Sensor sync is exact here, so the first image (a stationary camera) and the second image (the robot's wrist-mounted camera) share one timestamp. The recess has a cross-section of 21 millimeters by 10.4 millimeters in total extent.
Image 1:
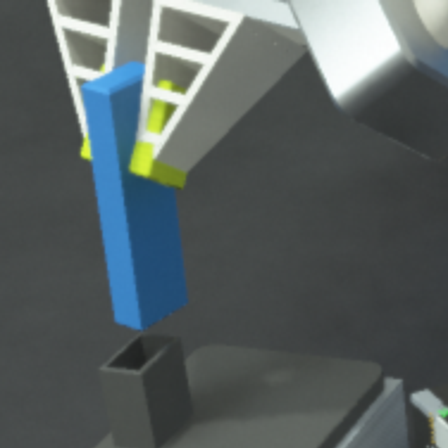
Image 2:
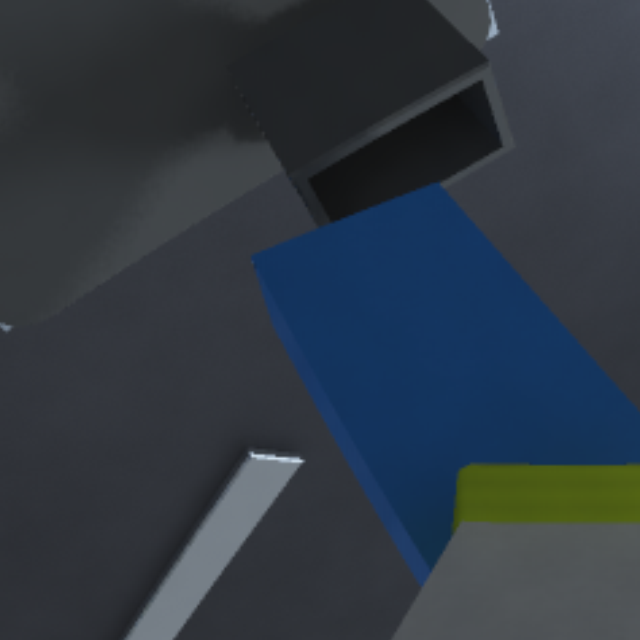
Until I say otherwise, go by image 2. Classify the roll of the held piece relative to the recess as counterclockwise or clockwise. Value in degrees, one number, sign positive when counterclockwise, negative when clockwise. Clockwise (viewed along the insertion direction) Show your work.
Across its tip, its midline runs from (267, 282) to (430, 216)
Matched to the recess, that would run from (274, 296) to (425, 201)
So it's rolled about 13° clockwise
=> -13
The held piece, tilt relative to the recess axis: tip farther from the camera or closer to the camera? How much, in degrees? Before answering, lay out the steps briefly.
If it were straight, the held piece would be seen about 46° from end-on
It's seen about 42° from end-on
Its back end leans 46 - 42 = 4° closer to the camera, so its tip points farther from the camera
=> farther, 4 degrees
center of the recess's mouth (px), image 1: (139, 352)
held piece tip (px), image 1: (152, 315)
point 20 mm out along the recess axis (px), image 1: (127, 284)
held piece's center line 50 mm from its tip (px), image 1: (129, 140)
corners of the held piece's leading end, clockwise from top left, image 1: (120, 324), (163, 299), (183, 306), (141, 331)
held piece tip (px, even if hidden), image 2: (350, 248)
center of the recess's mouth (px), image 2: (409, 161)
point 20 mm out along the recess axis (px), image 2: (500, 278)
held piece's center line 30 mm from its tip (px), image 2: (494, 455)
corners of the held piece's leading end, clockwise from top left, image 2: (258, 253), (426, 187), (433, 243), (276, 309)
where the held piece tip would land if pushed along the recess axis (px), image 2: (327, 211)
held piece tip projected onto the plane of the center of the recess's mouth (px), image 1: (156, 336)
